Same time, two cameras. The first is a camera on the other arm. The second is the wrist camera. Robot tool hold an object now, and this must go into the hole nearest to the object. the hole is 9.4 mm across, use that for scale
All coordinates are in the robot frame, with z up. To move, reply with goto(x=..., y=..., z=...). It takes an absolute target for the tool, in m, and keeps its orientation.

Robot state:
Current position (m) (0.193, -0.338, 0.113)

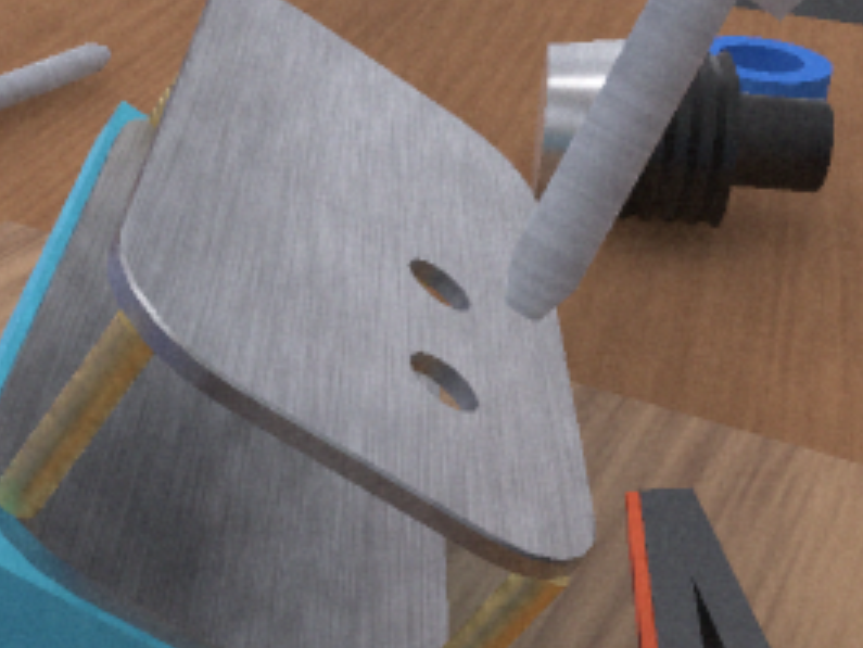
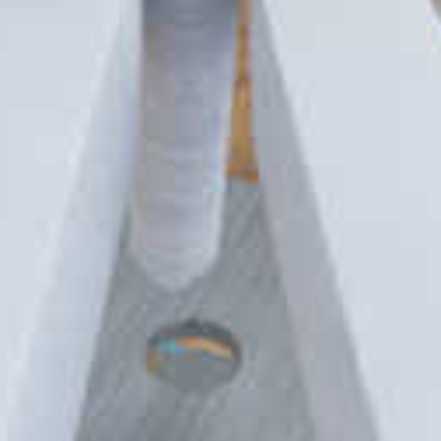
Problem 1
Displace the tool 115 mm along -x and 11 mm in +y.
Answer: goto(x=0.078, y=-0.327, z=0.113)
